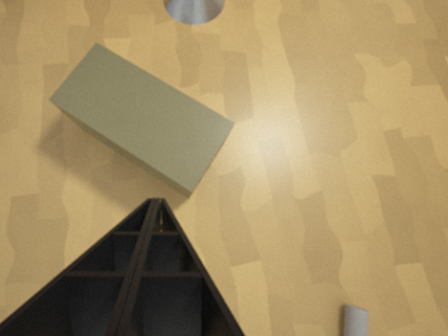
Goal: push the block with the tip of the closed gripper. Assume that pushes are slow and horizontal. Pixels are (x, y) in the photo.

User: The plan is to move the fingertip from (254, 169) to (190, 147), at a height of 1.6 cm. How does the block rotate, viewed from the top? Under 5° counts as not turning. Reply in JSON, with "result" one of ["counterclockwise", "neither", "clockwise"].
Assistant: {"result": "neither"}
